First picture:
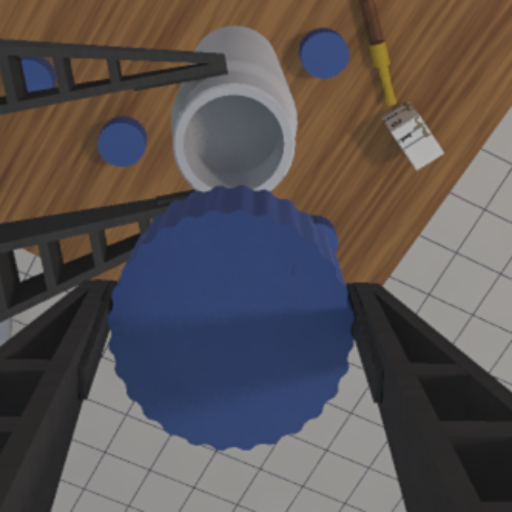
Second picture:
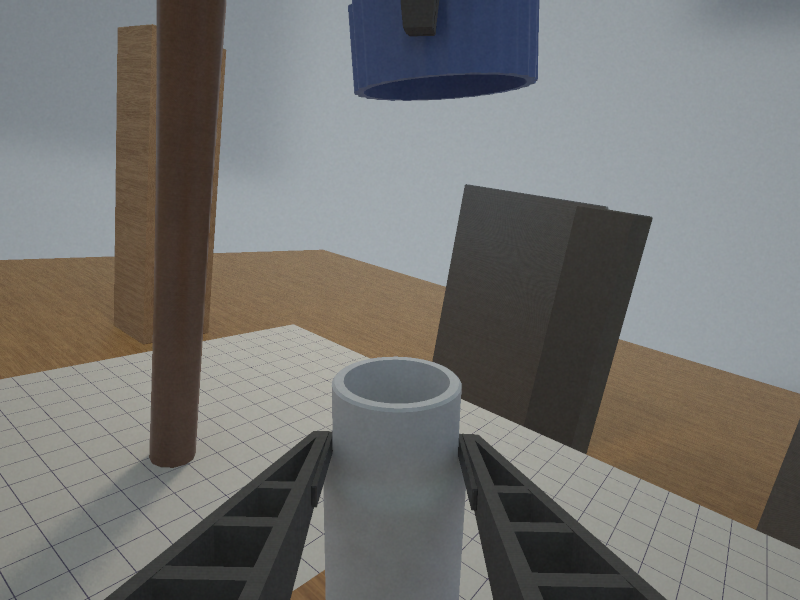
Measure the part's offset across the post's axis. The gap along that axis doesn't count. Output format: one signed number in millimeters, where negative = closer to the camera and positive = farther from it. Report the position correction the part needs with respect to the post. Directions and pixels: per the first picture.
-7.5
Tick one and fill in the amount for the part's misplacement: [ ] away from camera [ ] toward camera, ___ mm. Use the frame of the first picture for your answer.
Away from camera, 7.5 mm
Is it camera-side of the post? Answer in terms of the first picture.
No.
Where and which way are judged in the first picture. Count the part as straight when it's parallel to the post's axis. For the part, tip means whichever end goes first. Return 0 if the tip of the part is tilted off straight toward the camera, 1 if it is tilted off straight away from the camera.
1
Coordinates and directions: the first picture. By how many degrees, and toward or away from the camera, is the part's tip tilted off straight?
4 degrees, away from the camera.
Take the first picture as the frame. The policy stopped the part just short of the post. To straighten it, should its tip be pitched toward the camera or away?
Its tip should be pitched toward the camera.
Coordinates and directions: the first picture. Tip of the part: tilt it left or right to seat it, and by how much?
Left by 2°
